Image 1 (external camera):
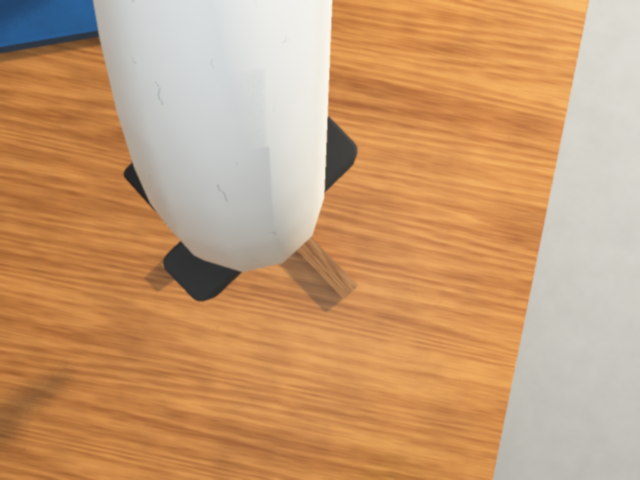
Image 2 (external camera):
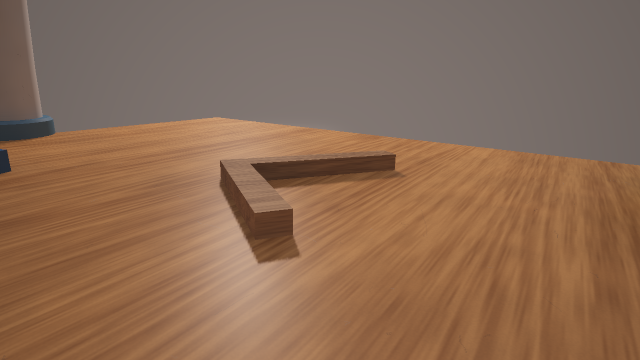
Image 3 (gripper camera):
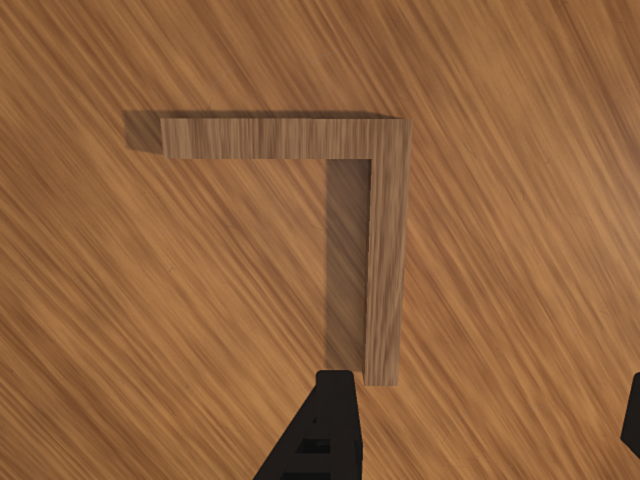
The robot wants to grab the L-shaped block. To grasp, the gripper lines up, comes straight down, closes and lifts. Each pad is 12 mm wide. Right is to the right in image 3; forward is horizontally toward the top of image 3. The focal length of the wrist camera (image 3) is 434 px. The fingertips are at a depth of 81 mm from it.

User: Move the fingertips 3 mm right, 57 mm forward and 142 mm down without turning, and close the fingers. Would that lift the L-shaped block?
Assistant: No.
